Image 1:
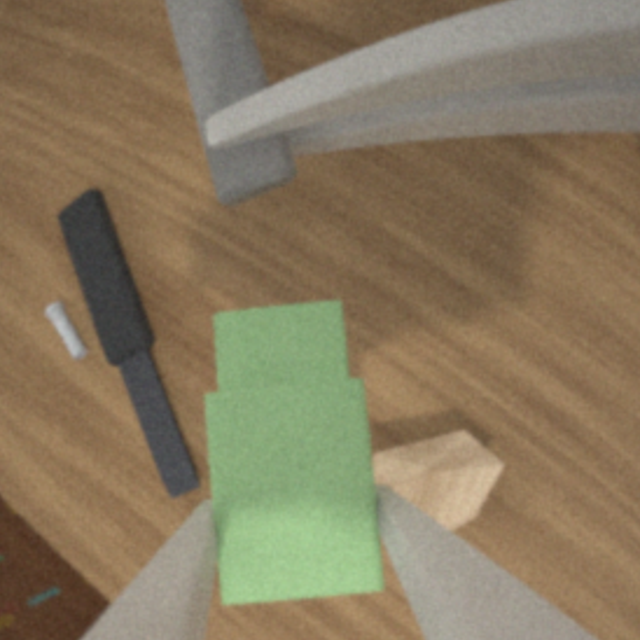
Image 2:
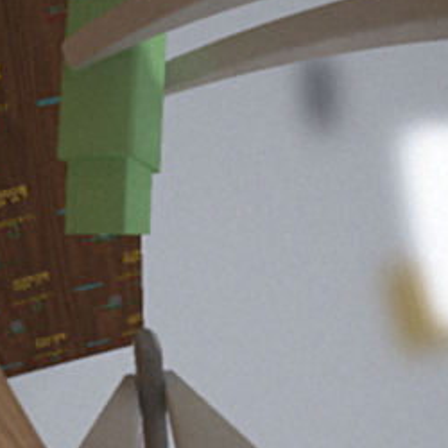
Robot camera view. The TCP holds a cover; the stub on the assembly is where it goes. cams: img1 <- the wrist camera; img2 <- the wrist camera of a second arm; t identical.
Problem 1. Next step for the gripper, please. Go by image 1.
Swing the cover's back end 10 degrees right and 4 degrees away from the camera, pivoting on its leading end. Twist it 18 degrees counterclockwise, as seen from its back end. Shift the cover 0.3 cm right and 0.7 cm towards the camera. Then push it straight on.

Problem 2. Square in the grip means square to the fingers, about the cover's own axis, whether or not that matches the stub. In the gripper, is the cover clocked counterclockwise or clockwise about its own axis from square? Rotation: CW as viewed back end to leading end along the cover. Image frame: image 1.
Counterclockwise

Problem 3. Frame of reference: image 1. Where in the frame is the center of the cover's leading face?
[279, 316]

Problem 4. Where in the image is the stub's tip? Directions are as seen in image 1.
[259, 191]

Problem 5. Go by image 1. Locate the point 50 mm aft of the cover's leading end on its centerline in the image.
[302, 574]

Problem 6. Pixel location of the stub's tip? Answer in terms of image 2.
[146, 338]

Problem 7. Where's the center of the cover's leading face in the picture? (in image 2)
[111, 234]

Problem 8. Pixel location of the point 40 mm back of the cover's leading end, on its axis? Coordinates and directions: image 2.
[118, 66]

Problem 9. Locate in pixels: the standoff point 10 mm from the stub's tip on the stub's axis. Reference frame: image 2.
[142, 297]

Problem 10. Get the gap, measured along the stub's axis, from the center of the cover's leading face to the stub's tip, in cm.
2.4 cm

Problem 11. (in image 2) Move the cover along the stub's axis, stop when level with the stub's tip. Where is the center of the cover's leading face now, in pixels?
[120, 334]

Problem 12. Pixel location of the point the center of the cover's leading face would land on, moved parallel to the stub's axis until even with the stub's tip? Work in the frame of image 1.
[249, 209]

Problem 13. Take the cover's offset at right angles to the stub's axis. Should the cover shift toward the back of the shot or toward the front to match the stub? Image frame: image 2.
Toward the front
